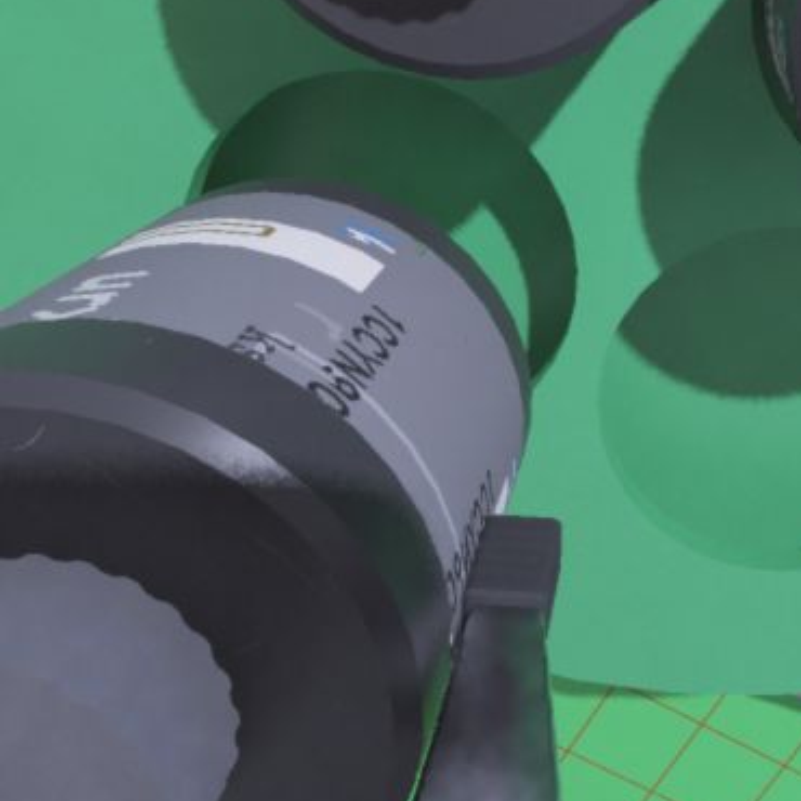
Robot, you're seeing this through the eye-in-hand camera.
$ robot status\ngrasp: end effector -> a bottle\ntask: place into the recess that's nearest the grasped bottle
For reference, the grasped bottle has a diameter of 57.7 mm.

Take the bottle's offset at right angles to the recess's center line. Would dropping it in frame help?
No
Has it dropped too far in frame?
Yes
